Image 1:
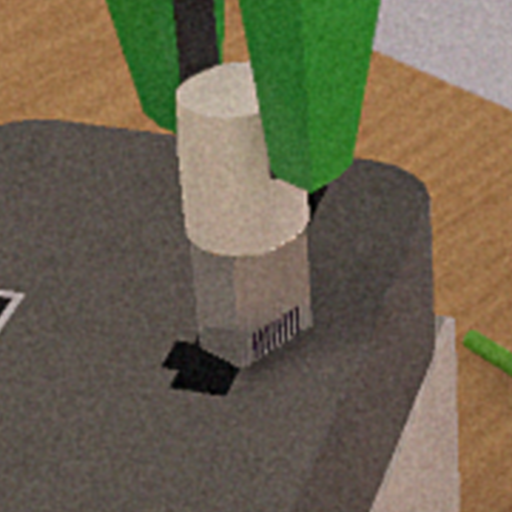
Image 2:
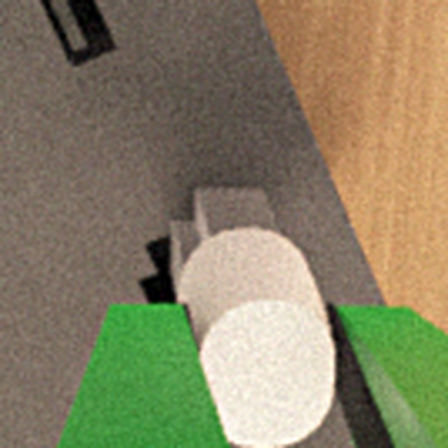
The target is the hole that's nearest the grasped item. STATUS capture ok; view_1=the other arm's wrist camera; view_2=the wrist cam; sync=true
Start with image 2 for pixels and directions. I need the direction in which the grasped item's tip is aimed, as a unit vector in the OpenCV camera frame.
[-0.04, -0.28, 0.96]
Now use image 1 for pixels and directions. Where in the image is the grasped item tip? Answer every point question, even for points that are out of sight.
[256, 337]
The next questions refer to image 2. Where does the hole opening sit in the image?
[198, 280]
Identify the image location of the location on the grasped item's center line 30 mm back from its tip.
[263, 364]
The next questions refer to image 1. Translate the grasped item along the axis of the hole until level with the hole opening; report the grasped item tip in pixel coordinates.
[257, 348]
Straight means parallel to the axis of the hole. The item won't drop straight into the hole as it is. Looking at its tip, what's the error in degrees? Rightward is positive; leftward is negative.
-2°
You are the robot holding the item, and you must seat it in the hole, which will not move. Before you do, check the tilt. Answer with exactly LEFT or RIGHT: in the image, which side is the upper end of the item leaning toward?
RIGHT
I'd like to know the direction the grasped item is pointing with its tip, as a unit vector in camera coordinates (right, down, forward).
[-0.03, 0.80, 0.60]
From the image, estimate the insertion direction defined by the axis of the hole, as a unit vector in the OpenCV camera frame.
[-0.02, 0.76, 0.65]
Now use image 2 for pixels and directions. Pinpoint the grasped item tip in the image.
[227, 243]
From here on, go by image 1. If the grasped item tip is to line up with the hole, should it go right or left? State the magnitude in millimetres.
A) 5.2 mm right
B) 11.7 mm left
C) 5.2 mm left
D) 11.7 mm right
C
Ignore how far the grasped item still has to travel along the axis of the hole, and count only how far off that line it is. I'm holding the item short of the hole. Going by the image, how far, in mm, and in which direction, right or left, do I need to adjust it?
5.2 mm, left
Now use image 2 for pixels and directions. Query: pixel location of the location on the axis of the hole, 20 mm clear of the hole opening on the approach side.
[223, 371]
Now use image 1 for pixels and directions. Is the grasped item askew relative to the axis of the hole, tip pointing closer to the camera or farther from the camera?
Closer
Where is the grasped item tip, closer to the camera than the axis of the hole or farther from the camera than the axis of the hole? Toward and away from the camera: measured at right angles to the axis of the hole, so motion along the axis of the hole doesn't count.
Farther
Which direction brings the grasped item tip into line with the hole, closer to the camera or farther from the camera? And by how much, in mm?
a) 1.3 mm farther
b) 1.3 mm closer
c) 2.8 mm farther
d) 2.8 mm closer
b
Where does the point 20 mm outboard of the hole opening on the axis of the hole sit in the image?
[195, 218]
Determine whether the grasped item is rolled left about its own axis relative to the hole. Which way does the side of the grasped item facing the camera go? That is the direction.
Yes
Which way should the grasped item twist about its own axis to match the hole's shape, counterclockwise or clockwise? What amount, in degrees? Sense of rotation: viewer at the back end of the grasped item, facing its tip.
Counterclockwise, 25°
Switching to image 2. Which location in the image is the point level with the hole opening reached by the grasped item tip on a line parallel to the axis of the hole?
[225, 237]
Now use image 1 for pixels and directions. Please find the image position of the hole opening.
[214, 360]
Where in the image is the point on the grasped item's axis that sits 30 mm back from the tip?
[238, 107]
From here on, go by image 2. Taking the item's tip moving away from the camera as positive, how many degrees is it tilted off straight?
4°
